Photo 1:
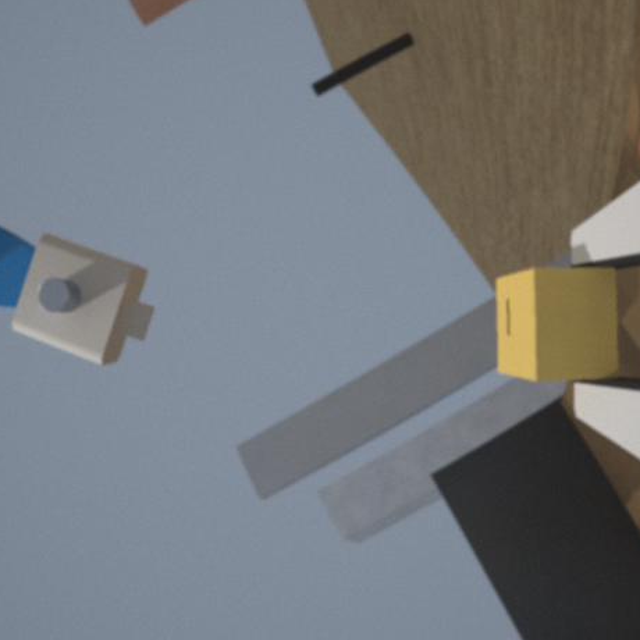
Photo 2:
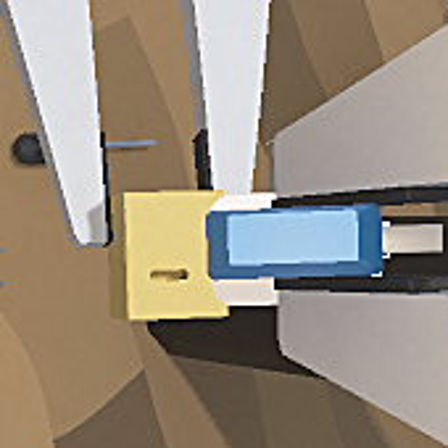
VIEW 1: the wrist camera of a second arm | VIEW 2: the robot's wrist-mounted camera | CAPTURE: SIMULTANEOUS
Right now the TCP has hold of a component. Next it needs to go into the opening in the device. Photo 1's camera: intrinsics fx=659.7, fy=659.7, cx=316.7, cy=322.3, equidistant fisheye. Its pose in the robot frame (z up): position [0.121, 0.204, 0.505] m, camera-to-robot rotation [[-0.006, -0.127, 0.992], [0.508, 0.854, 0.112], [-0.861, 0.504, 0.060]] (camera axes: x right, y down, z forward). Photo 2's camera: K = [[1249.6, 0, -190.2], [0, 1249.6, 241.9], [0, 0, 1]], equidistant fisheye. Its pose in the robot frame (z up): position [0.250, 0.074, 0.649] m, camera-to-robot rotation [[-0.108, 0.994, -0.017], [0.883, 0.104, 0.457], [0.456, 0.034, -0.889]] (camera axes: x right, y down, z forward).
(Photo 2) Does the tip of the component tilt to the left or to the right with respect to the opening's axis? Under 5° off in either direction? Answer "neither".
right
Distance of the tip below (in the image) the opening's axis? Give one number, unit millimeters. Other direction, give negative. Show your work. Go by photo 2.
Tip at (296, 251), opening at (169, 275)
Gap along the axis ≈ 68.9 mm
Pushed straight in, it lands at (169, 257)
Its miss has a component of 18.1 px toward the top of the picture
Scale that way ≈ 5.43 px/mm
Offset = 18.1 / 5.43 = 3.3 mm
Final answer: -3.3
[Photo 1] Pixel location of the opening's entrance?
(508, 317)
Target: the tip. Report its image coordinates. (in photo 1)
(148, 324)
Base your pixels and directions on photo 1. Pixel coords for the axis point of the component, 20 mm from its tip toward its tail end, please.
(56, 289)
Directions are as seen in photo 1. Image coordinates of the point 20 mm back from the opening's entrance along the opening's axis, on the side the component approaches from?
(407, 318)
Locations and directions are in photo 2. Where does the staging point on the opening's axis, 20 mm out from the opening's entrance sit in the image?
(198, 275)
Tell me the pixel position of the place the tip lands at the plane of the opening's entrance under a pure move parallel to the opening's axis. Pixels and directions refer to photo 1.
(513, 317)
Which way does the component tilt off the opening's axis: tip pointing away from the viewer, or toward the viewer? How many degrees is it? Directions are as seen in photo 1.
1° away
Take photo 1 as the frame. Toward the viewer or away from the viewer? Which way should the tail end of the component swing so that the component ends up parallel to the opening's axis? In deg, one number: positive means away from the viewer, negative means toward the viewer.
1
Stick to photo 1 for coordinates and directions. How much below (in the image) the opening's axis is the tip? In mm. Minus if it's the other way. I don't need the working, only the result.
0.0
